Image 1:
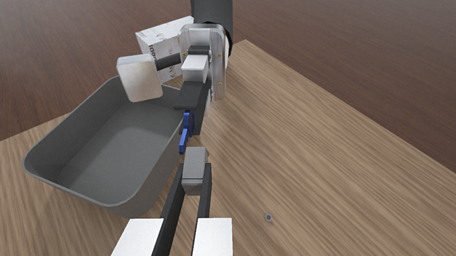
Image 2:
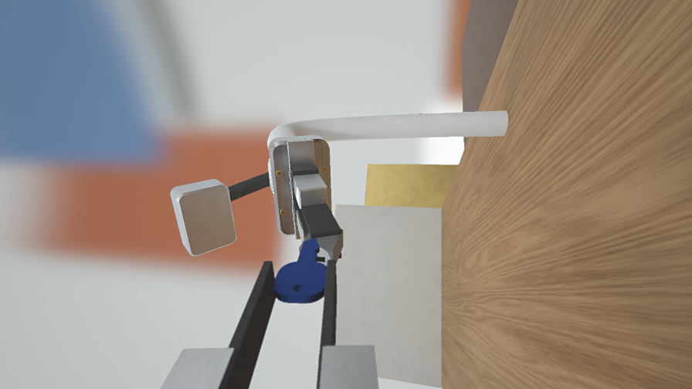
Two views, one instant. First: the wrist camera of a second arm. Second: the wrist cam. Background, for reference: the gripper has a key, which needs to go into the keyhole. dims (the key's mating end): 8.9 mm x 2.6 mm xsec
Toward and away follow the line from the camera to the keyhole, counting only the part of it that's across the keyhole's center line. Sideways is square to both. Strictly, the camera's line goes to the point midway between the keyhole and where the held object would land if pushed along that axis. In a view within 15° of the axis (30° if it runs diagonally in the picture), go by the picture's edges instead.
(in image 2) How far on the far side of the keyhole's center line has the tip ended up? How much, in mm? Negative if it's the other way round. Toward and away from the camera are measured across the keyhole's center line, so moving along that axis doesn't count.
-9

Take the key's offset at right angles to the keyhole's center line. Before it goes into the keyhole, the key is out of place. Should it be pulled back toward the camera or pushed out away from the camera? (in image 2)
Pushed out

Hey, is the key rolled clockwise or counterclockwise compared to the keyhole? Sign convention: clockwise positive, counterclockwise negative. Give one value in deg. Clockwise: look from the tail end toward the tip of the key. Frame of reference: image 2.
0.0

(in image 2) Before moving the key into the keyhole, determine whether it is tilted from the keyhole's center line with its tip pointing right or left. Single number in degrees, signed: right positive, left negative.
-8.1

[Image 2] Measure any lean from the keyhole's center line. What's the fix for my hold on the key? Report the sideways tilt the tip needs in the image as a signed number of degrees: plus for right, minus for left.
8.1°
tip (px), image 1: (181, 153)
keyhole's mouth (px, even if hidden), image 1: (197, 153)
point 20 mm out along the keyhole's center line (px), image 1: (200, 129)
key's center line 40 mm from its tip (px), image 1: (191, 113)
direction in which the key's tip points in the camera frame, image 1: [-0.03, 0.70, -0.72]
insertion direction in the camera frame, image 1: [0.01, 0.79, -0.61]
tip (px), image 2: (314, 240)
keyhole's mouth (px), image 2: (316, 258)
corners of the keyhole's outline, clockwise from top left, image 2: (307, 255), (325, 257), (325, 262), (307, 260)
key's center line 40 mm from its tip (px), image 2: (296, 299)
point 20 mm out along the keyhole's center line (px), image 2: (303, 283)
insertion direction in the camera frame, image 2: [0.20, -0.35, 0.92]
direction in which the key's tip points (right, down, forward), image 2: [0.06, -0.39, 0.92]
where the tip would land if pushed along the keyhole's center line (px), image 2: (314, 240)
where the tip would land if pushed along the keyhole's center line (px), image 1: (181, 153)

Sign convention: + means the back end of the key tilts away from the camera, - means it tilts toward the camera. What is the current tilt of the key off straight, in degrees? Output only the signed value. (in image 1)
+7.3
